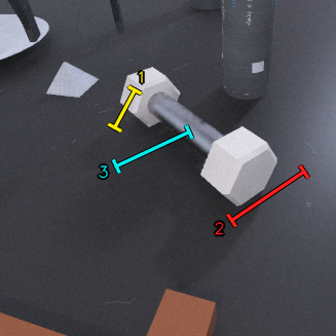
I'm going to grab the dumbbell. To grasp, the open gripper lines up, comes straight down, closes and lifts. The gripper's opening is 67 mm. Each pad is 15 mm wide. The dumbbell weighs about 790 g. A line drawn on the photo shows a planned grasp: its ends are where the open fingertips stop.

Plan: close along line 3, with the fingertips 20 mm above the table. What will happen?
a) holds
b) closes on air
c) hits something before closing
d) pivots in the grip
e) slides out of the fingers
c
